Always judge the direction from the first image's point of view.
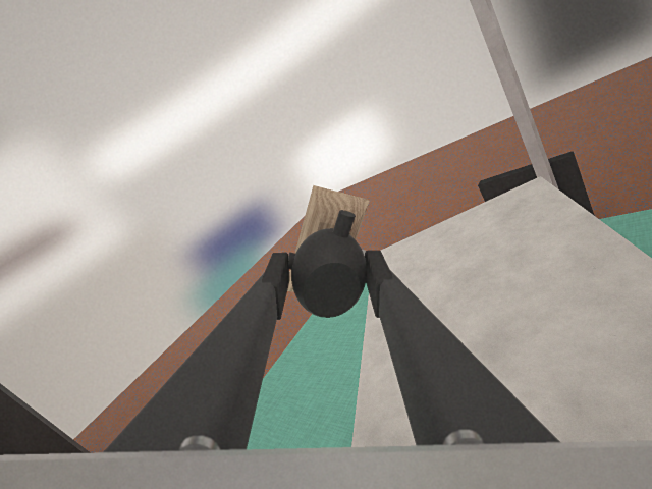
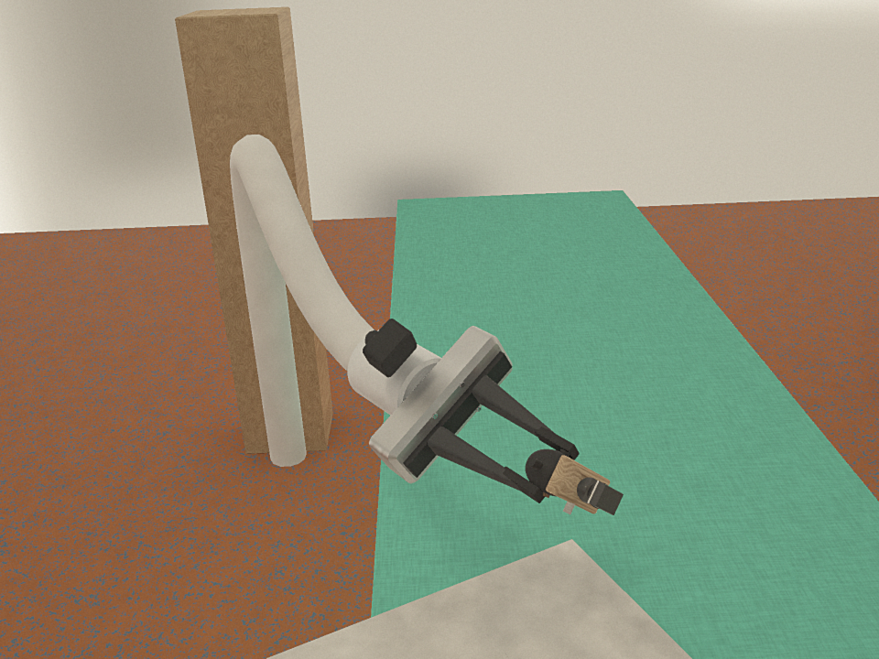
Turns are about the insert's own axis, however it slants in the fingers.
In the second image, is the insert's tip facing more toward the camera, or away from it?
Toward

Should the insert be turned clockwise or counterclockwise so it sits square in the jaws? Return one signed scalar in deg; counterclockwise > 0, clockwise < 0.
17
